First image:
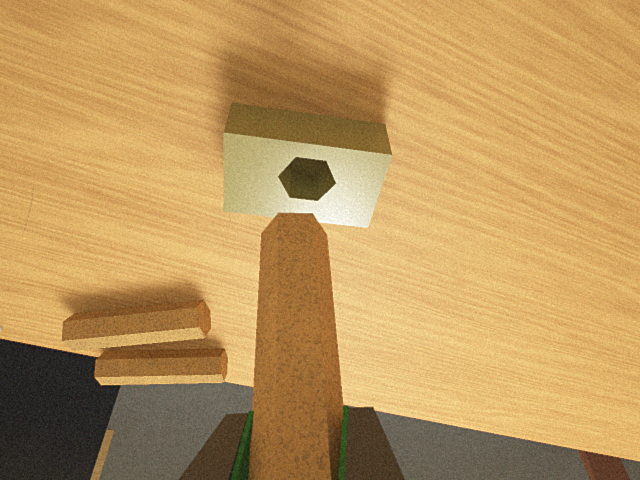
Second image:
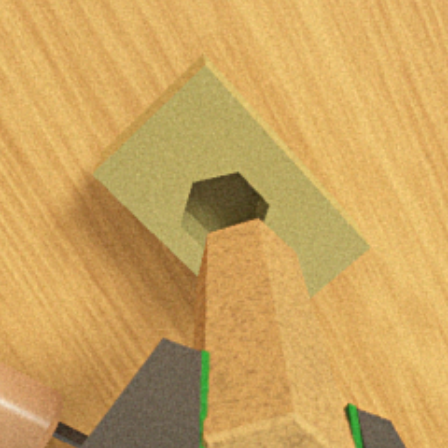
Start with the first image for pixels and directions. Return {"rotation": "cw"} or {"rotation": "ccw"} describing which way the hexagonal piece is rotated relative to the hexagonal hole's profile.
{"rotation": "ccw"}

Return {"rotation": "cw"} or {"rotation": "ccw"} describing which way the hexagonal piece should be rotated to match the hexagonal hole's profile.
{"rotation": "cw"}

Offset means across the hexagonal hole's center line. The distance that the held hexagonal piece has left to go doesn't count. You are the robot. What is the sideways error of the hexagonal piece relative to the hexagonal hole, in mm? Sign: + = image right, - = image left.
-4 mm

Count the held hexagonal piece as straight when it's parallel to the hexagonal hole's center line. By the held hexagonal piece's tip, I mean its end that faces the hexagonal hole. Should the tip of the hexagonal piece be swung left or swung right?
It should be swung right.

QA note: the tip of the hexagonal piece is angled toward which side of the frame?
Left
